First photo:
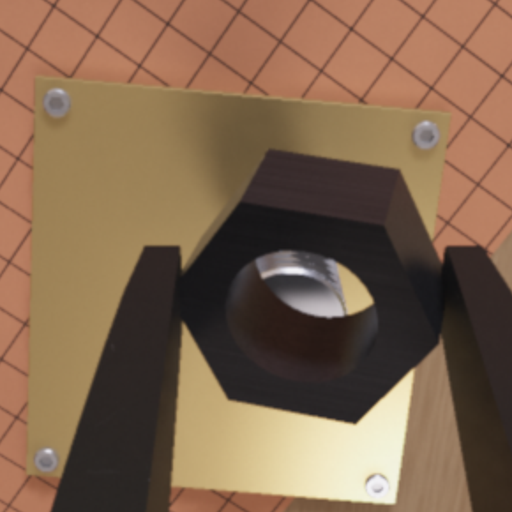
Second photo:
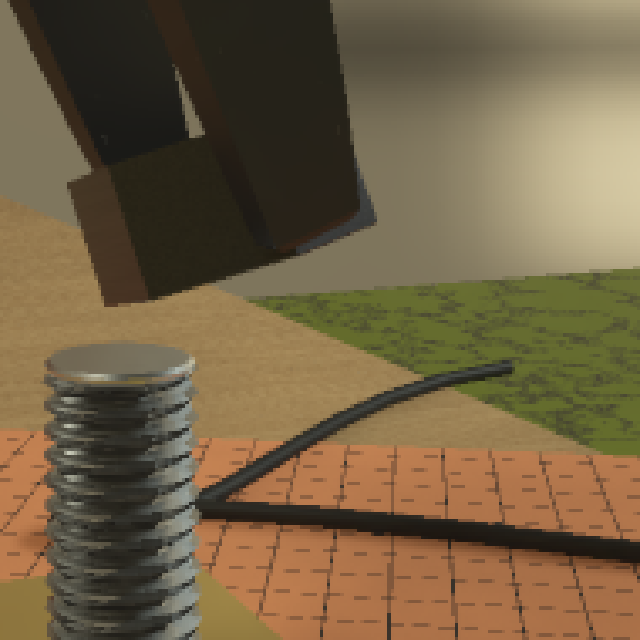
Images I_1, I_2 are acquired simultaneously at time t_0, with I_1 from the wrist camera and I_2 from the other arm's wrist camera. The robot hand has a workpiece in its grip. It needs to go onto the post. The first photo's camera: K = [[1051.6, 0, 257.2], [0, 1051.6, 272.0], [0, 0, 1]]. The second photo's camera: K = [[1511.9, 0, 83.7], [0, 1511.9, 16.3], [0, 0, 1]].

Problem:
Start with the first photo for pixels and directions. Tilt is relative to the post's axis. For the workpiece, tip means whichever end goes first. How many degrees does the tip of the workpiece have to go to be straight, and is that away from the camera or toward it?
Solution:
11°, away from the camera
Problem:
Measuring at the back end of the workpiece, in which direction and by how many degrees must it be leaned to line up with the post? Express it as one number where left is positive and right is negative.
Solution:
-15°
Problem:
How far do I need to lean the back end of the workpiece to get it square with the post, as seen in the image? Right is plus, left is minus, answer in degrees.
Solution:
15°
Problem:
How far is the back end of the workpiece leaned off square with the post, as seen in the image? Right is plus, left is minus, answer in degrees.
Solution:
-15°
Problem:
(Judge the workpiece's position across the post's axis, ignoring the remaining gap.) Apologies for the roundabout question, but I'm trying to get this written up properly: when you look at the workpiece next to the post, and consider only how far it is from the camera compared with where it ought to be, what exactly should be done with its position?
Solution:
Move it farther from the camera
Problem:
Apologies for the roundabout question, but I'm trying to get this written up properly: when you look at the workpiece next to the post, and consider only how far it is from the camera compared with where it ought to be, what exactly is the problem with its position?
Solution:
It's too close to the camera
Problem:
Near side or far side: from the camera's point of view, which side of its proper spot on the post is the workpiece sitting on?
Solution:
Near side
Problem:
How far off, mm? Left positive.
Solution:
-7.9 mm
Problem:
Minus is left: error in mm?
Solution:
7.9 mm
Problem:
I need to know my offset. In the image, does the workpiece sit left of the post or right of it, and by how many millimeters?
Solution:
Right of it, 7.9 mm
